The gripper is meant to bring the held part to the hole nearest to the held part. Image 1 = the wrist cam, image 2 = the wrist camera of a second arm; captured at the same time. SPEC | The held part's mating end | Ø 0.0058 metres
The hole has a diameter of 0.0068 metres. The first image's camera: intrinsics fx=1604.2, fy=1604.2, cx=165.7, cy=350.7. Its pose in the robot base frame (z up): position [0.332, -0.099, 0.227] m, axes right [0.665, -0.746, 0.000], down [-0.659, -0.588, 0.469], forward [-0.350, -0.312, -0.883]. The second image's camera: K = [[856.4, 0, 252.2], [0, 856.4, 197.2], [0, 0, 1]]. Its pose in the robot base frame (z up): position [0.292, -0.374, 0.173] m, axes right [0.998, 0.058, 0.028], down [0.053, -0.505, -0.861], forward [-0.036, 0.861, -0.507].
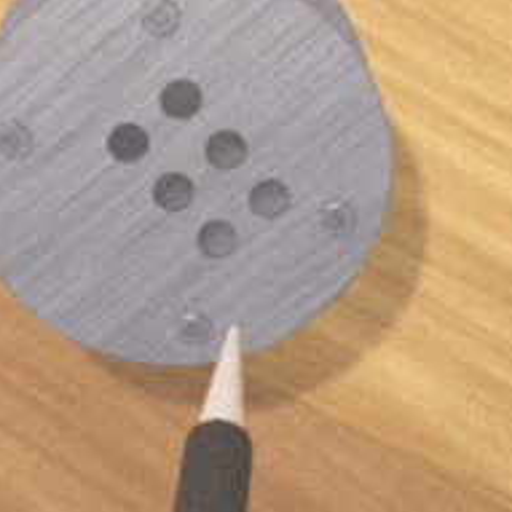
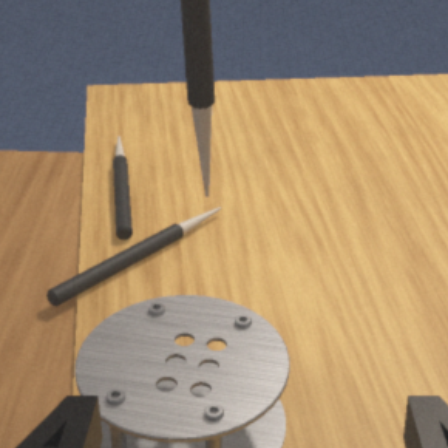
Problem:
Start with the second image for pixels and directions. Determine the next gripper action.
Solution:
Tilt the held part's back end 3.3° right and 4.5° closer to the camera, pivoting on its tip. Shift the held part 0.6 mm right and 0.9 mm closer to the camera. Then push it straight in.
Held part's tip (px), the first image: [234, 330]
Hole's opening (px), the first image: [226, 149]
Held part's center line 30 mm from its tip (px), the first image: [217, 457]
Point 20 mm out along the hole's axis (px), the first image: [230, 198]
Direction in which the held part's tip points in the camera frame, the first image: [0.10, -0.47, 0.88]
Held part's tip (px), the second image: [207, 196]
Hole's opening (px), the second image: [209, 366]
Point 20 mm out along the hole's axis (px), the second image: [209, 316]
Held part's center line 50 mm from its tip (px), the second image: [196, 22]
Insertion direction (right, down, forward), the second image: [-0.03, 0.86, 0.51]
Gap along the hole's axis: 62.4 mm
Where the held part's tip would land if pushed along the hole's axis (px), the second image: [207, 364]
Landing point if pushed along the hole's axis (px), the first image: [219, 149]
